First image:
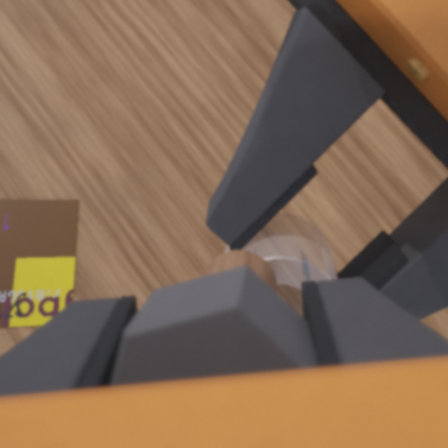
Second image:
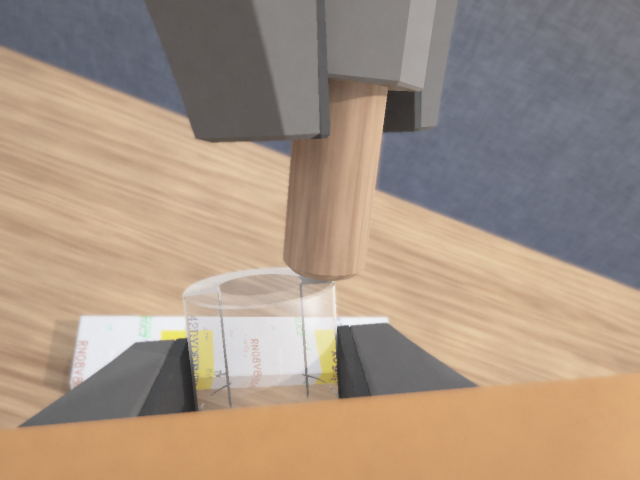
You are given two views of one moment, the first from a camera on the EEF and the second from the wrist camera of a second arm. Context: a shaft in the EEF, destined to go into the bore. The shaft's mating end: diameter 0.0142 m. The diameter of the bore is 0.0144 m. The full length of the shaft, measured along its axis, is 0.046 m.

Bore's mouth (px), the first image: (279, 316)
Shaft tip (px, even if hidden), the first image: (239, 284)
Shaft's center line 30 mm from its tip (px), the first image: (223, 351)
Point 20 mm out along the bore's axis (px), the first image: (280, 382)
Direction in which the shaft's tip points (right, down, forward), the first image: [-0.01, -0.10, 0.99]
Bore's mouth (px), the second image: (259, 283)
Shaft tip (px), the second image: (323, 269)
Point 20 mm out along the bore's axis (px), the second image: (250, 166)
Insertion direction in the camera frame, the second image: [0.06, 0.98, 0.17]
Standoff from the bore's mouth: 2 mm
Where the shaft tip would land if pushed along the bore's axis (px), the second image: (323, 279)
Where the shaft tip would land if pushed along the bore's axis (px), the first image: (240, 279)
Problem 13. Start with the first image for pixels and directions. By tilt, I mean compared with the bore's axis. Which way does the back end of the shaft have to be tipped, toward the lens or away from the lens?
Away from the lens
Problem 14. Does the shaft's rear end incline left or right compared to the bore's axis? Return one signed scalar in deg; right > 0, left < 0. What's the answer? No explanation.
-1.4
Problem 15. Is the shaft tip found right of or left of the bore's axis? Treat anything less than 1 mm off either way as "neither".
Left
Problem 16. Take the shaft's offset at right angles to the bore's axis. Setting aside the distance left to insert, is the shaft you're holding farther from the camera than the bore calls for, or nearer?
Nearer
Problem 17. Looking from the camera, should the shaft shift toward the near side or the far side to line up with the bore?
Far side
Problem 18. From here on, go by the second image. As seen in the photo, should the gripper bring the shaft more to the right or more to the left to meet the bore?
It should bring it more to the left.
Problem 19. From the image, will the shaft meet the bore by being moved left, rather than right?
Yes
